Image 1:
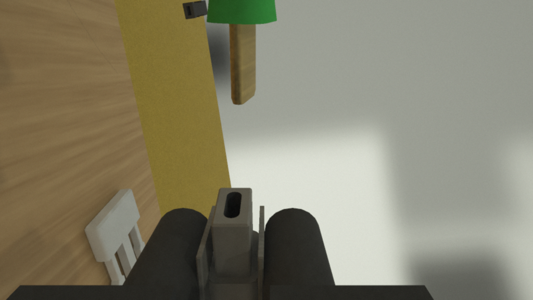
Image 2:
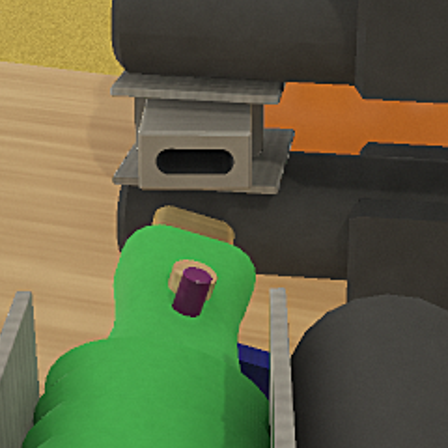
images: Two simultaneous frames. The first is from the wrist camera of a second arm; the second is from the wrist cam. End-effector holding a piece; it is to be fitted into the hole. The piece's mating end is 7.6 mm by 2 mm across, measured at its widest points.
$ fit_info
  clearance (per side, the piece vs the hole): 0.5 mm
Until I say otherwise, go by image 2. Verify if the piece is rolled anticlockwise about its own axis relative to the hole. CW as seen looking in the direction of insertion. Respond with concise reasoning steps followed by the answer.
Across its tip, its midline runs from [160, 211] to [228, 232]
Matched to the hole, that would run from [159, 221] to [230, 222]
So it's rolled about 17° clockwise
Final answer: no

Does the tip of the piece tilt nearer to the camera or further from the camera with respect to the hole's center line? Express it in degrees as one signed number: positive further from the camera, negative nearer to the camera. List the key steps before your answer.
If it were straight, the piece would be seen about 25° from end-on
It's seen about 24° from end-on
Its rear end leans 25 - 24 = 1° nearer to the camera, so its tip points further from the camera
Final answer: 1

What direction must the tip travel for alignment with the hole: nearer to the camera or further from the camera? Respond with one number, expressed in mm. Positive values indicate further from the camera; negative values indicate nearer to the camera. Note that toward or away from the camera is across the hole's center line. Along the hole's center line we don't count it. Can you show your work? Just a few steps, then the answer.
Image 2: tip at [195, 222], hole at [195, 161]
Image 1: tip at [244, 98], hole at [233, 204]
Let g be the gap along the axis, d the offset away from image 2's camera, and s the offset to the right in image 2
s ≈ 0.6 mm
In image 2 it looks 5.5 mm out along the axis: 0.38 g + 0.93 d - 0.01 s = 5.5
In image 1 it looks 16.9 mm out along the axis: 0.81 g + 0.13 d - 0.57 s = 16.9
Solving: g = 21.8 mm, d = -3.0 mm
Final answer: 3.0

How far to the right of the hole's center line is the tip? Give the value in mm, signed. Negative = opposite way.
0.6

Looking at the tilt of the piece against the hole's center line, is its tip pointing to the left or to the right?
right

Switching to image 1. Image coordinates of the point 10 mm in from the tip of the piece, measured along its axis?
[243, 34]

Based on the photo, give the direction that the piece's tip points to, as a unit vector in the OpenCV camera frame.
[-0.02, 0.91, 0.42]

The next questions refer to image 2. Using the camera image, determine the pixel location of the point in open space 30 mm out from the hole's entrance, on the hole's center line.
[180, 292]

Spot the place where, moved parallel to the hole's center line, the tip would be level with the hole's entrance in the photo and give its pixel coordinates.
[203, 137]

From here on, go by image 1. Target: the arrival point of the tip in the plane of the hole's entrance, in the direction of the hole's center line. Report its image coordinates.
[247, 207]

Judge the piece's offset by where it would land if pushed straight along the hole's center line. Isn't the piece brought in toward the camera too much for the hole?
Yes
